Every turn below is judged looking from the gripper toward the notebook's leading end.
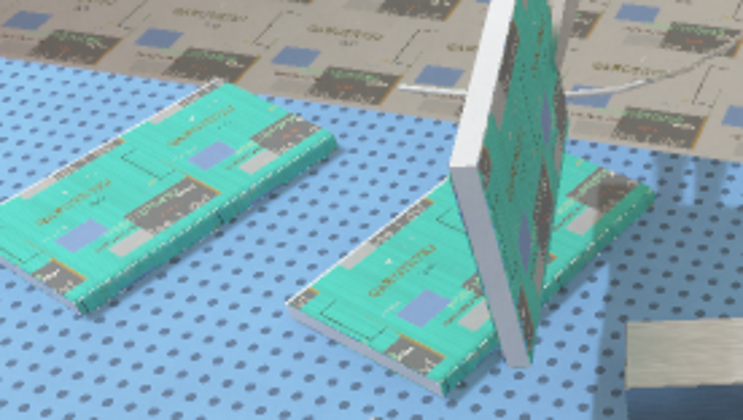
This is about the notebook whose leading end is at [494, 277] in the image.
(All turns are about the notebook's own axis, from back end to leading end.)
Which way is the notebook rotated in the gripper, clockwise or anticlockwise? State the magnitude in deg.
5° anticlockwise
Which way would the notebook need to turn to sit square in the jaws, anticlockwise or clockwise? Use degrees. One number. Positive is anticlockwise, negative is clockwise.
-5
